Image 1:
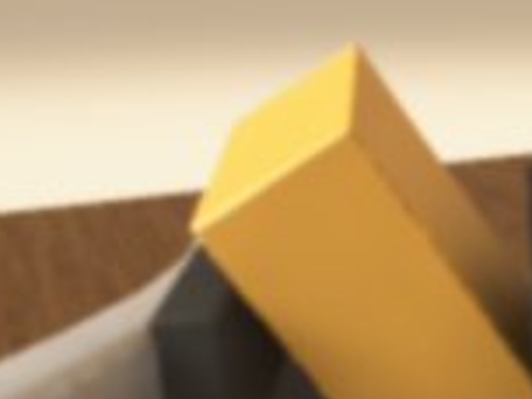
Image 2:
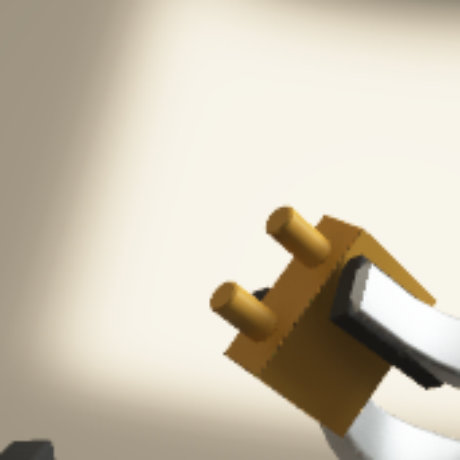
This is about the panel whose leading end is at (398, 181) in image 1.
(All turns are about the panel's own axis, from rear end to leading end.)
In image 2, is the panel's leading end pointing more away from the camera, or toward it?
toward
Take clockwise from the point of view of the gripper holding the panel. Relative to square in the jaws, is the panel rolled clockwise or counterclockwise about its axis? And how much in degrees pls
counterclockwise, 30°
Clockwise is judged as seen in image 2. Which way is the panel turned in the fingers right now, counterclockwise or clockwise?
clockwise
